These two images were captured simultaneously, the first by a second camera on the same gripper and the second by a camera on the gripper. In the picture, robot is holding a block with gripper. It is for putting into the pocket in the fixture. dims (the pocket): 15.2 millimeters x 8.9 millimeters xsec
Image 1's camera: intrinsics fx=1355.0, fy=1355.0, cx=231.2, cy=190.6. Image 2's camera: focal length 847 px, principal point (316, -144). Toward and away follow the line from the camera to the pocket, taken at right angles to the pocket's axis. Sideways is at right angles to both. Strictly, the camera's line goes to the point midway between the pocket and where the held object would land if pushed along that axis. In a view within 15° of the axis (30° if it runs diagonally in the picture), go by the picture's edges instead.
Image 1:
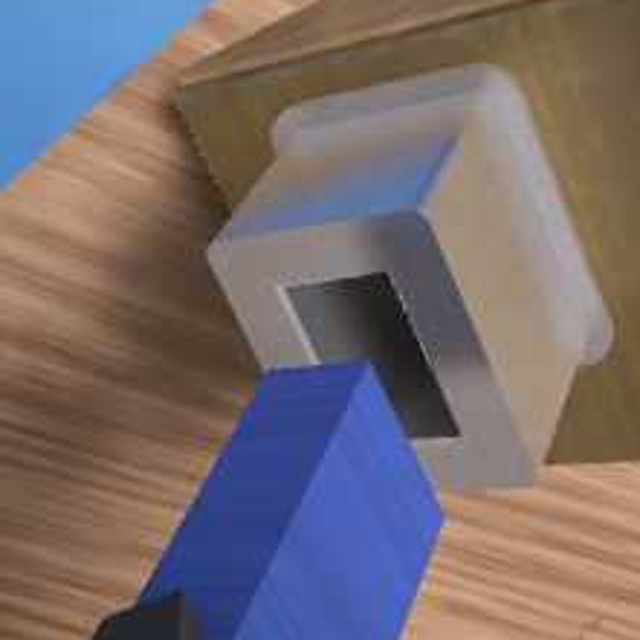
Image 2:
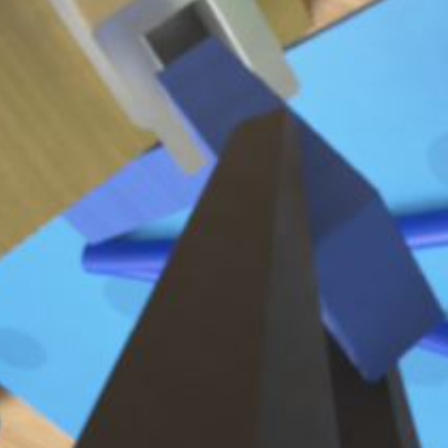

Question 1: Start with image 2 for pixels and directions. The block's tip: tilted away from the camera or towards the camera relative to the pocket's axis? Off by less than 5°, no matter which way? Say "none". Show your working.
Tip at (211, 100)
30 mm back along its center line: (329, 237)
If it were straight, that would be at (335, 246)
The difference has a component of 10.8 px towards the camera
At about 8.93 px/mm, that's 10.8 / 8.93 = 1.2 mm
Its rear end leans asin(1.2 / 30) = 2° that way, so its tip points away from the camera
Answer: none

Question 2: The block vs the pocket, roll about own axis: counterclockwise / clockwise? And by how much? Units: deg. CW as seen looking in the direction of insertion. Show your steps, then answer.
Across its tip, its midline runs from (182, 121) to (240, 79)
Matched to the pocket, that would run from (182, 121) to (239, 79)
So it's rolled about 1° clockwise
Answer: 1° clockwise

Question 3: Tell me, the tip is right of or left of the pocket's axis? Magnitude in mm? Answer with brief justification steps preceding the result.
Tip at (211, 100), pocket at (203, 61)
Gap along the axis ≈ 8.6 mm
Pushed straight in, it lands at (187, 71)
Its miss has a component of 18.4 px left
Scale that way ≈ 8.26 px/mm
Offset = 18.4 / 8.26 = 2.2 mm
Answer: 2.2 mm left

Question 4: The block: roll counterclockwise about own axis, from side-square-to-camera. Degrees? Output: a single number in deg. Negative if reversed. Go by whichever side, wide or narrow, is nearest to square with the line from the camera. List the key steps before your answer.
Across its tip, its midline runs from (182, 121) to (240, 79)
Square to the camera, that would run from (185, 124) to (237, 76)
So it's rolled about 8° clockwise
Answer: -8
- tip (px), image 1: (358, 441)
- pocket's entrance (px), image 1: (370, 365)
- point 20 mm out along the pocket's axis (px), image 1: (267, 557)
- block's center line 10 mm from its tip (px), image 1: (308, 548)
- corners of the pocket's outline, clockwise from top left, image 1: (281, 290), (385, 275), (459, 440), (356, 446)
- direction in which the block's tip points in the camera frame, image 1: [0.39, -0.55, 0.74]
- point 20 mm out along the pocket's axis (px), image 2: (268, 133)
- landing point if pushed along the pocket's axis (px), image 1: (398, 364)

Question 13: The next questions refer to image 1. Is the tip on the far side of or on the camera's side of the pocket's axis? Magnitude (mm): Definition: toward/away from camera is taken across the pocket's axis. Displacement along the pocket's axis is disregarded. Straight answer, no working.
1.4 mm to the camera's side
